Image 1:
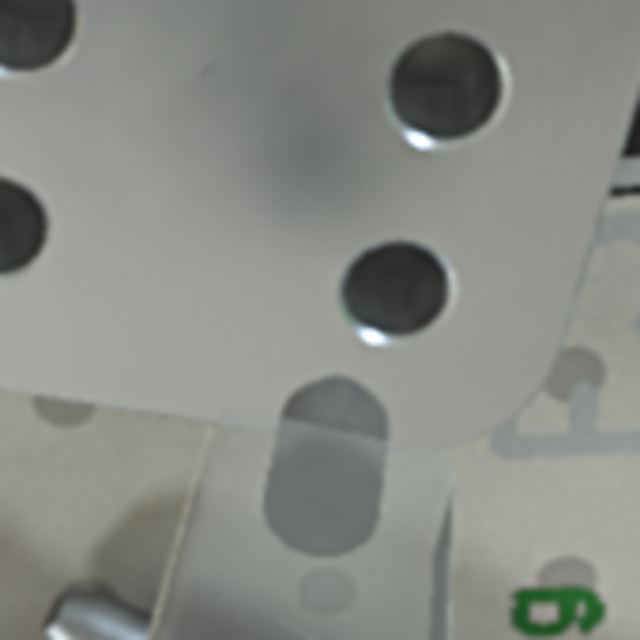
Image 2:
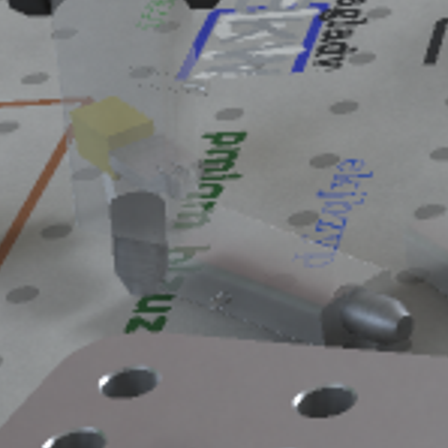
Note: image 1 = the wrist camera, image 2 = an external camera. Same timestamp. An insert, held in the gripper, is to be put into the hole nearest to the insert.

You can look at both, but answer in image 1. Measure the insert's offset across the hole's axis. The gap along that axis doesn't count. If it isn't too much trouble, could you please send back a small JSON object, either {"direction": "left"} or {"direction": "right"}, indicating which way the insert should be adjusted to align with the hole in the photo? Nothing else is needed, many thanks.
{"direction": "right"}
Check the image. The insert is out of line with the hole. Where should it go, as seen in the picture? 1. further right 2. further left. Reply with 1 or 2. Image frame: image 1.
1
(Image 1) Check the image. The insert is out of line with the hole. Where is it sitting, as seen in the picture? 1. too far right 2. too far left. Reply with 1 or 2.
2
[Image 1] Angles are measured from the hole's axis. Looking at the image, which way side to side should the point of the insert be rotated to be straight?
Left
